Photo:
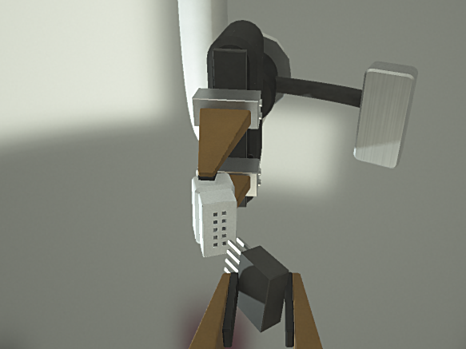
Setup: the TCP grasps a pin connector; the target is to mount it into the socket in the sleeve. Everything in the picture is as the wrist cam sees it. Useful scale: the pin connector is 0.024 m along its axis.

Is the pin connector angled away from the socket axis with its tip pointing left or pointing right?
left
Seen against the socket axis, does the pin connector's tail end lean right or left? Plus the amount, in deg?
right, 20°
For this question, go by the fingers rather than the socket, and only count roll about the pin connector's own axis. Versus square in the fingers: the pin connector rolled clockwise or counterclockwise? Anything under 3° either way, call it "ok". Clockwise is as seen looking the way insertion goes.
clockwise
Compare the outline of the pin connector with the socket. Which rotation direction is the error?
Clockwise
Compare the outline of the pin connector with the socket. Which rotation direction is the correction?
Counterclockwise
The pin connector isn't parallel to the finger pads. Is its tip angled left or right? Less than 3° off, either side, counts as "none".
left
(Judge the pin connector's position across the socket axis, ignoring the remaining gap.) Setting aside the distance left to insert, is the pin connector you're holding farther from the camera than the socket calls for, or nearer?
Nearer
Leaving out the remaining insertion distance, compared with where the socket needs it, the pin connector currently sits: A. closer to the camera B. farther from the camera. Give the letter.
A
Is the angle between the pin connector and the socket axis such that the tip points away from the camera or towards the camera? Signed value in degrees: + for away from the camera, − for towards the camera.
-6
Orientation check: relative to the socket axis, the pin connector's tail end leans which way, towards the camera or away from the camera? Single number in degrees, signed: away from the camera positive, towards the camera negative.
6
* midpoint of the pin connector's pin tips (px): (231, 257)
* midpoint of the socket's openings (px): (219, 229)
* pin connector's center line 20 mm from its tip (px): (266, 292)
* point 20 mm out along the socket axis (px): (229, 261)
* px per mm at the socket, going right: 2.6
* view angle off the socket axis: 35°
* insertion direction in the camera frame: [-0.33, -0.27, 0.90]
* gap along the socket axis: 20 mm
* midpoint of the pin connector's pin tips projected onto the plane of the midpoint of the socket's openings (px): (221, 225)
